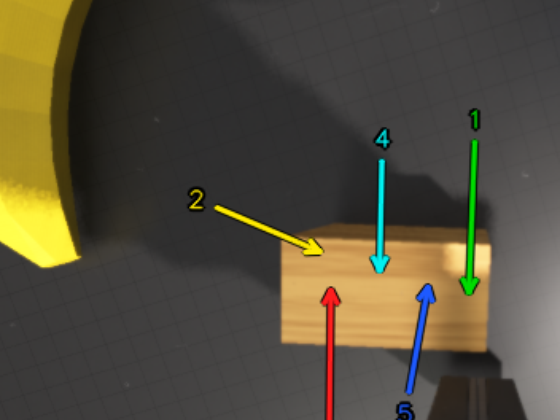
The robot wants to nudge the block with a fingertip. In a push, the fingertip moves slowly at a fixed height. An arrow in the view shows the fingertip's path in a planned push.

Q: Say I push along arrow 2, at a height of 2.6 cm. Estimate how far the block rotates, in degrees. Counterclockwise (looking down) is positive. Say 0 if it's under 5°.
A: 0

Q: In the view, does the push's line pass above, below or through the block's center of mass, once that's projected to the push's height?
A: Through it
